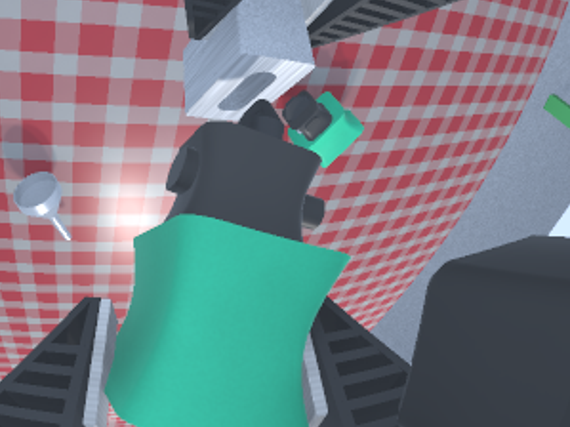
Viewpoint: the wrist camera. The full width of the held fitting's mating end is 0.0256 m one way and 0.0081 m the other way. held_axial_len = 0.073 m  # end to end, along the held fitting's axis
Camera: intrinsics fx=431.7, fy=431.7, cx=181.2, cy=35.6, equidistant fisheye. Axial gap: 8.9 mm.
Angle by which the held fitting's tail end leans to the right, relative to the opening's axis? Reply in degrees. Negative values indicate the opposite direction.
-16
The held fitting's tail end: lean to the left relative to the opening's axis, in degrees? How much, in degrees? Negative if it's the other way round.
+16
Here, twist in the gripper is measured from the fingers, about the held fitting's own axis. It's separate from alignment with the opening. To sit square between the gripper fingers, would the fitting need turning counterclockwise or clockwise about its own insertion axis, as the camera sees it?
Counterclockwise
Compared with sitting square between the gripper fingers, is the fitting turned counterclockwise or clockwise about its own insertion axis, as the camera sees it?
Clockwise
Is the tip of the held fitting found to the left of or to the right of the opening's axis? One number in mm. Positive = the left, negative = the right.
-2.6
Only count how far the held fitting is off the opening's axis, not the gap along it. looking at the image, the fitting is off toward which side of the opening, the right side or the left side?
the right side
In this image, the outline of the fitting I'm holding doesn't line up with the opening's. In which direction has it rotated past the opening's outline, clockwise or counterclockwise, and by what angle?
Counterclockwise, 3°.
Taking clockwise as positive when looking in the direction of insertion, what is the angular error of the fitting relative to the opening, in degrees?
-3°
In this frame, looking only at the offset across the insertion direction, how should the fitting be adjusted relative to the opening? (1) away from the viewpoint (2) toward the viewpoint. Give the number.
1
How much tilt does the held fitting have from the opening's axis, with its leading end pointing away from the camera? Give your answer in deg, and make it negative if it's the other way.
+8
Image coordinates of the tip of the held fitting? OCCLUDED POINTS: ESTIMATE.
[257, 108]
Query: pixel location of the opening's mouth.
[245, 93]
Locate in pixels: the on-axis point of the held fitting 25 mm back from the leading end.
[237, 200]
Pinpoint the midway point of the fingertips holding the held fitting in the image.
[200, 308]
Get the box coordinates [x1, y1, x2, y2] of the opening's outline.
[218, 71, 275, 111]
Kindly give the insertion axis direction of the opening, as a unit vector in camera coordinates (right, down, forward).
[-0.03, -0.84, 0.55]
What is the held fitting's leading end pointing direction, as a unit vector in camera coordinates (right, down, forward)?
[0.26, -0.77, 0.59]
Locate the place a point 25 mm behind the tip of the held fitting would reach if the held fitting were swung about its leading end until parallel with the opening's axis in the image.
[267, 204]
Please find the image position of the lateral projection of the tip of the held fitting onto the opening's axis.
[248, 122]
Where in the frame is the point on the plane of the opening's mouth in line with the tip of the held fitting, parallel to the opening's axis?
[253, 77]
